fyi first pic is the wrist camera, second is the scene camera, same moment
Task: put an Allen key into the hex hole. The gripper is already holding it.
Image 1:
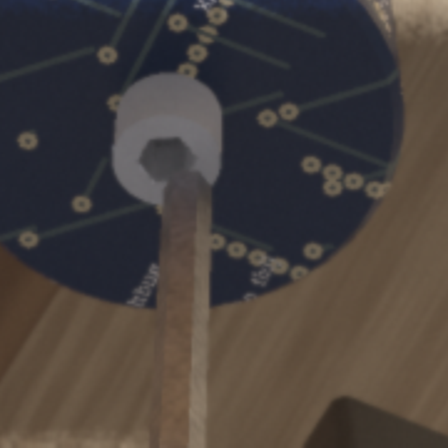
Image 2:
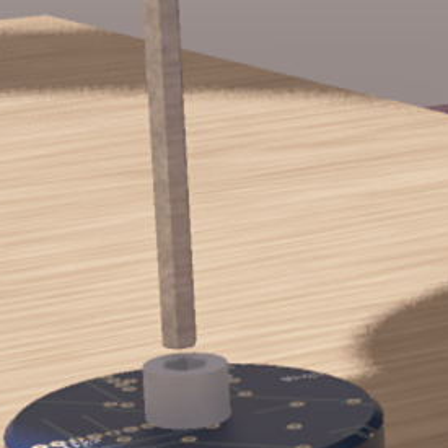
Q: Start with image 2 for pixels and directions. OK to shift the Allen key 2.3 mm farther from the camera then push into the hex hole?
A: No. That move goes the wrong way. Shift the Allen key 2.3 mm closer to the camera. Then slide it straight in.
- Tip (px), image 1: [187, 186]
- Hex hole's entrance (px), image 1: [166, 160]
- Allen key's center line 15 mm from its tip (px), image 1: [182, 312]
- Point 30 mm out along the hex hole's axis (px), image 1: [150, 431]
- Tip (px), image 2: [179, 345]
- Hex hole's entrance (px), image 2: [185, 363]
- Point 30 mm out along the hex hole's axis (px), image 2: [169, 87]
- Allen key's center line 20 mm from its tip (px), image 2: [169, 164]
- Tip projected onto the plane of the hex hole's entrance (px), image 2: [180, 358]
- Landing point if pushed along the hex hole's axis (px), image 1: [188, 174]
